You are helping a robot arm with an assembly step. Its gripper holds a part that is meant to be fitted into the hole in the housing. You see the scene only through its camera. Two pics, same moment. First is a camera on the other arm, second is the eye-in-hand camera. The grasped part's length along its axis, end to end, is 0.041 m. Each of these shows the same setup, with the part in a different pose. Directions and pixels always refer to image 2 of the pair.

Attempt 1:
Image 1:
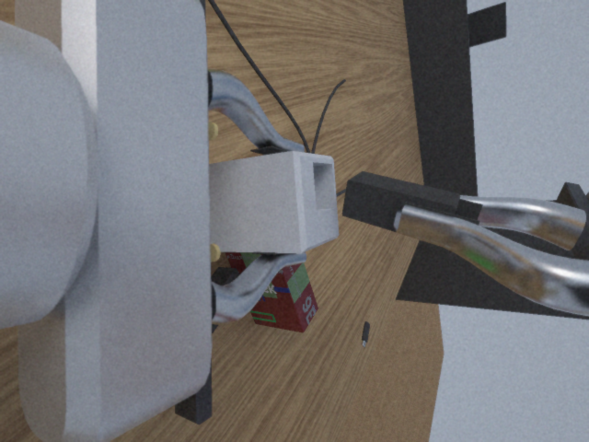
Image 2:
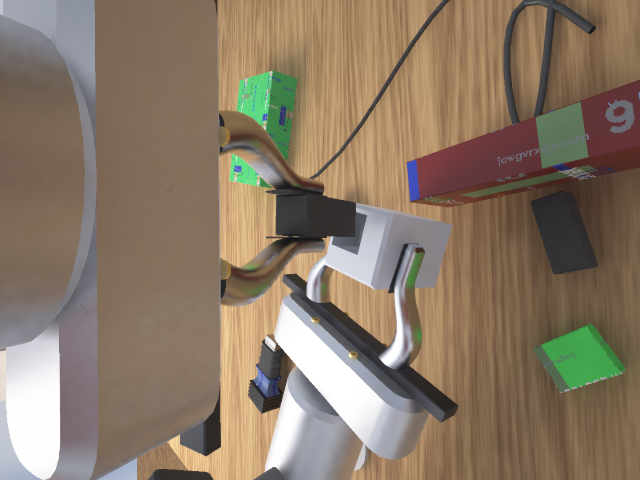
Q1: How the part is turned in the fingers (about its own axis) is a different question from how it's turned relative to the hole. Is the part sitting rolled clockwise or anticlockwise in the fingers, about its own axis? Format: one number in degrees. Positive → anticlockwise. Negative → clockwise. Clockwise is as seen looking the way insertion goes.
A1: -2
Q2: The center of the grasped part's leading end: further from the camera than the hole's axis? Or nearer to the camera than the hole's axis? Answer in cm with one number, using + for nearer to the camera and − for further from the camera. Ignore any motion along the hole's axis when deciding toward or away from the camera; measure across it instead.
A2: 0.4
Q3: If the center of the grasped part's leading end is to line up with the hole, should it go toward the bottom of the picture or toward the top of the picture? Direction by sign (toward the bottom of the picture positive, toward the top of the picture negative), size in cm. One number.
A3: 0.5
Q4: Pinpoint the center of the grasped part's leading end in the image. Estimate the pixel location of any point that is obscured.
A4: (341, 219)
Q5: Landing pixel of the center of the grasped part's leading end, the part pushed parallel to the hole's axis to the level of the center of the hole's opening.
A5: (355, 221)
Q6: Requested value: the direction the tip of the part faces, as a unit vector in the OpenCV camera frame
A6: [0.53, 0.00, 0.85]

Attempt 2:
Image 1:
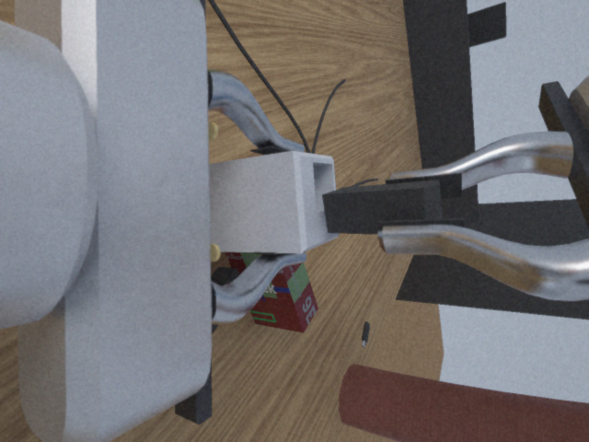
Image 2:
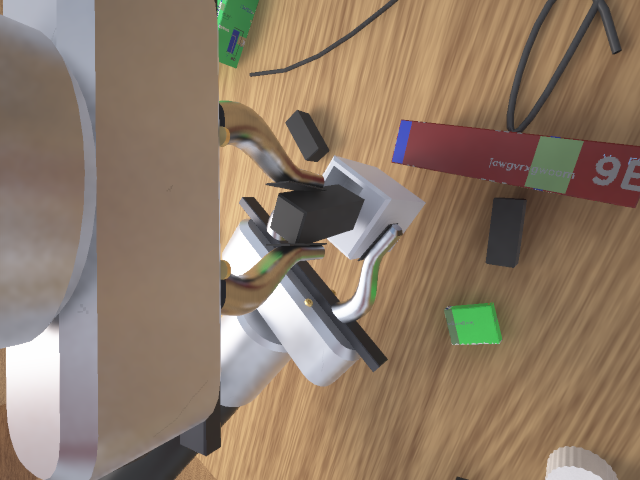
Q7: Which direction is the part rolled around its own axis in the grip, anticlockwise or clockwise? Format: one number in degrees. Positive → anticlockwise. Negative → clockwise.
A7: -32
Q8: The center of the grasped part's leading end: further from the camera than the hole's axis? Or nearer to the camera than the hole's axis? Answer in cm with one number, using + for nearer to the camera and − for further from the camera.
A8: 0.8
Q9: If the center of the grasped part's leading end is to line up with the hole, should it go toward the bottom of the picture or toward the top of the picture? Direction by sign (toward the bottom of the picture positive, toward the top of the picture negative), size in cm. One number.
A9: -0.6
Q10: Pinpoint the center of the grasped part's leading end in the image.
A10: (346, 206)
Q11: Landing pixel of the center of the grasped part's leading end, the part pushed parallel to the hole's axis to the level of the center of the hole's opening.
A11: (350, 206)
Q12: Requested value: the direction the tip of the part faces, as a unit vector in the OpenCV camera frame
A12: [0.64, -0.21, 0.74]

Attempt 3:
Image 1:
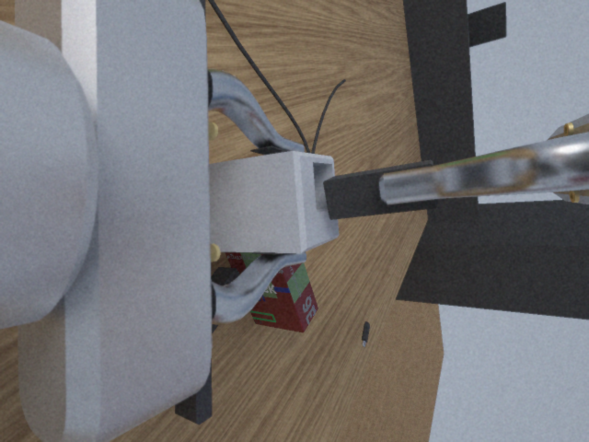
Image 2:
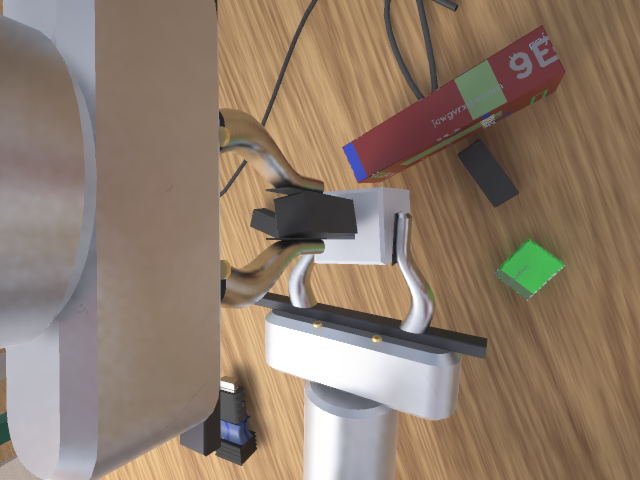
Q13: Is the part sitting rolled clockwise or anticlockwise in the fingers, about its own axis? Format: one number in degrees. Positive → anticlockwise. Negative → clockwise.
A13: 8
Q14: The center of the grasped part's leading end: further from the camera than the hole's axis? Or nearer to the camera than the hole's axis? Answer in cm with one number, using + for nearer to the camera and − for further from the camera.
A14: 0.5
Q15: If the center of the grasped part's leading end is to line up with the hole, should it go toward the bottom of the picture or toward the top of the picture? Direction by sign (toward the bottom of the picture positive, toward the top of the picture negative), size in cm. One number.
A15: -0.1
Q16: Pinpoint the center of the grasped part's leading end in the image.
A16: (341, 219)
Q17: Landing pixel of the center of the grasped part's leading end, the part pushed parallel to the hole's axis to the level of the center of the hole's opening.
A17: (343, 219)
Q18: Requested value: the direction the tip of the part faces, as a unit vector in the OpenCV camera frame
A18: [0.53, 0.00, 0.85]

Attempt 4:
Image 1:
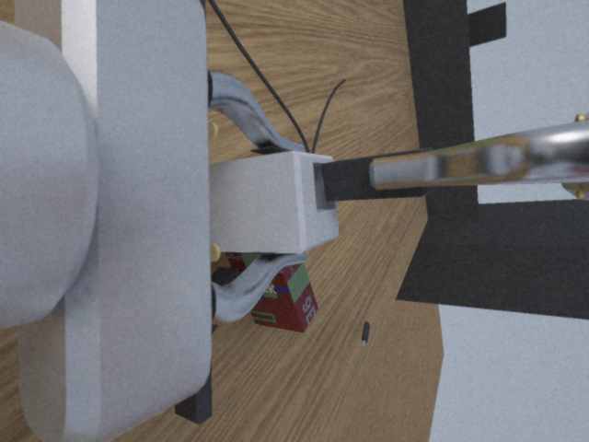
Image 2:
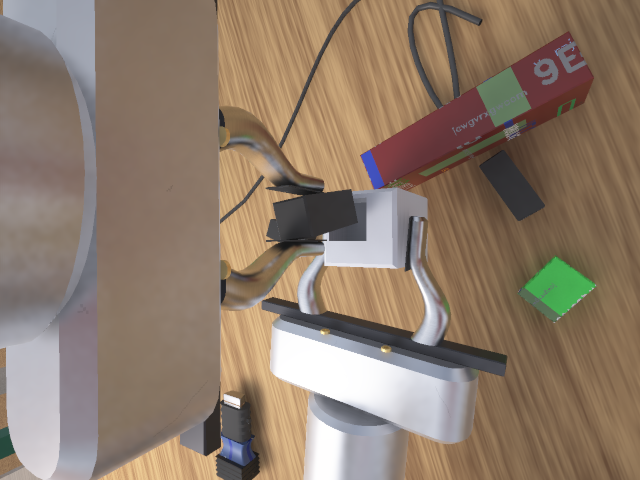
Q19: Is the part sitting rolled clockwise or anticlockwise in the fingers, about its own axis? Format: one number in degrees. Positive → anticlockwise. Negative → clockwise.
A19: 7
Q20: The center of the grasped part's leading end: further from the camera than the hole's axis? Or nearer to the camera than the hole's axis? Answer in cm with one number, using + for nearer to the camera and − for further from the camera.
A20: -0.3
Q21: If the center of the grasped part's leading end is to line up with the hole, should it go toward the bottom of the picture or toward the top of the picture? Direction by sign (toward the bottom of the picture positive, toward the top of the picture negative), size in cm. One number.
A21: 0.5
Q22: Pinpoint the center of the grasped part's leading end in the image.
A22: (340, 208)
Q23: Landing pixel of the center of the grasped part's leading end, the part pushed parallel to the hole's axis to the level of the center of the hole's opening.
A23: (342, 208)
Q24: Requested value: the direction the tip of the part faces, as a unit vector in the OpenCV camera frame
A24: [0.51, -0.18, 0.84]

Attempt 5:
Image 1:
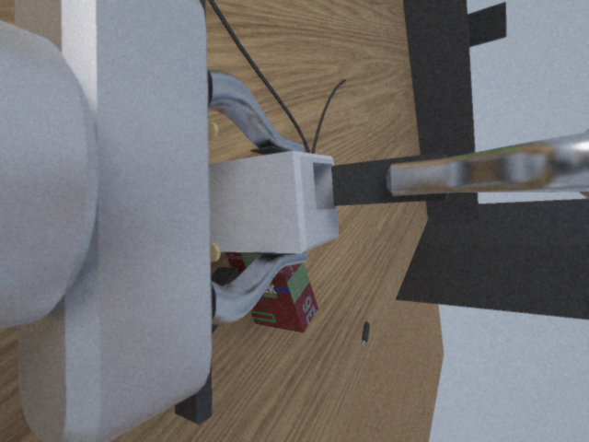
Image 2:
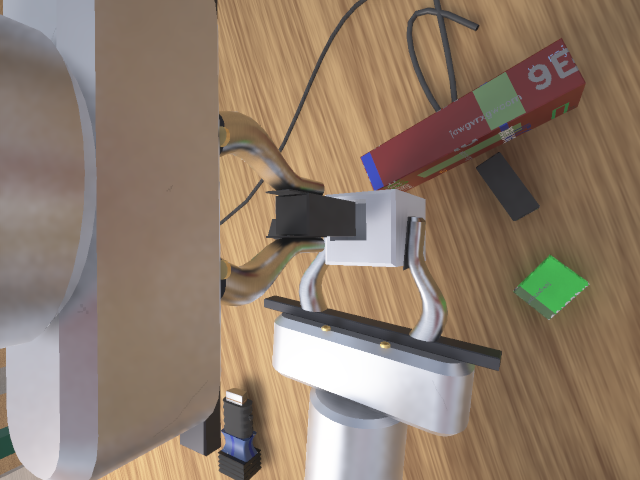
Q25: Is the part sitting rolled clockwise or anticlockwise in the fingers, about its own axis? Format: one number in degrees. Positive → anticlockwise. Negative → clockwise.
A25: 0
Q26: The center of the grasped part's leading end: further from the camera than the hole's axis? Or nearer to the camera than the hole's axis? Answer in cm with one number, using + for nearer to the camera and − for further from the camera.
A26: 0.0
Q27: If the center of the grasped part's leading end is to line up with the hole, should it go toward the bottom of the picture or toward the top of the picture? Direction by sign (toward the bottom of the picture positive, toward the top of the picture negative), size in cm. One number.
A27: 0.0
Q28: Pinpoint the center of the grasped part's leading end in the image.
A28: (341, 219)
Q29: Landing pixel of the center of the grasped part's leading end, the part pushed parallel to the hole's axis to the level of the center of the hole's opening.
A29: (347, 220)
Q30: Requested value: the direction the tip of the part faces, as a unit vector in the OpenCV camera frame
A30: [0.53, 0.00, 0.85]
